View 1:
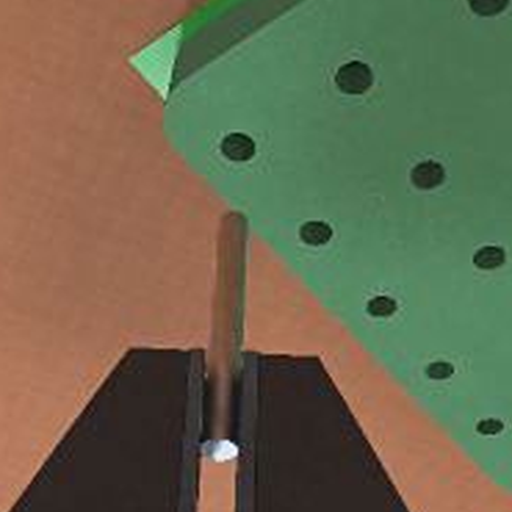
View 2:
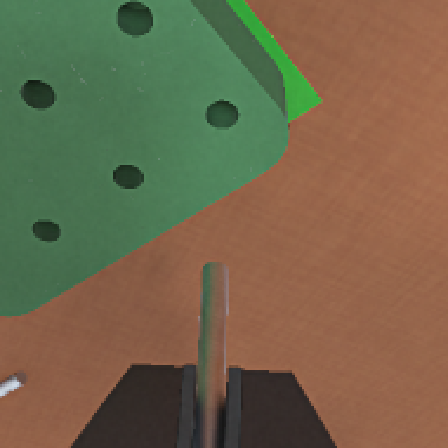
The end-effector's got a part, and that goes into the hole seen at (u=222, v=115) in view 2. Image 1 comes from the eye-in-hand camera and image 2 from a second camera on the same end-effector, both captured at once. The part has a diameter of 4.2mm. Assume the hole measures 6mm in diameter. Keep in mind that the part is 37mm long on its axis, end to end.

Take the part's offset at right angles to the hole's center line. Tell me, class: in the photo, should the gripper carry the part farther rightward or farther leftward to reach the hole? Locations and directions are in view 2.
It should carry it farther rightward.
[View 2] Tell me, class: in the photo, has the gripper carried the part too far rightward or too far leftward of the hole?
It has carried it too far leftward.
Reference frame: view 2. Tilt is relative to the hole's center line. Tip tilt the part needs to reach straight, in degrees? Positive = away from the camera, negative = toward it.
-2°
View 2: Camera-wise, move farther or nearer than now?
Nearer
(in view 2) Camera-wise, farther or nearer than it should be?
Farther
